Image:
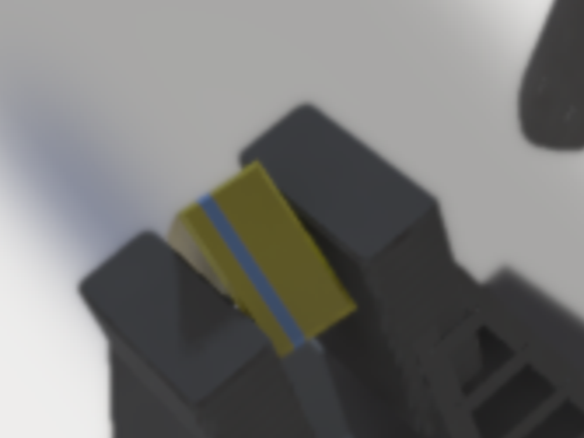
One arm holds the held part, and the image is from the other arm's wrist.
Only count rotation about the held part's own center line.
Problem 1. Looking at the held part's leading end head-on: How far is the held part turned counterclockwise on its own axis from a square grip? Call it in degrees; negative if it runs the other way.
-6
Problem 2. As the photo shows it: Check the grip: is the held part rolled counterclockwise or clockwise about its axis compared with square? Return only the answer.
Clockwise
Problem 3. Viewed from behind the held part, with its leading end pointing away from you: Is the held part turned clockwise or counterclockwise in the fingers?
Counterclockwise
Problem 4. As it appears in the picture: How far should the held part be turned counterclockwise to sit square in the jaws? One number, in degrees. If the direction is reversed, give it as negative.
6
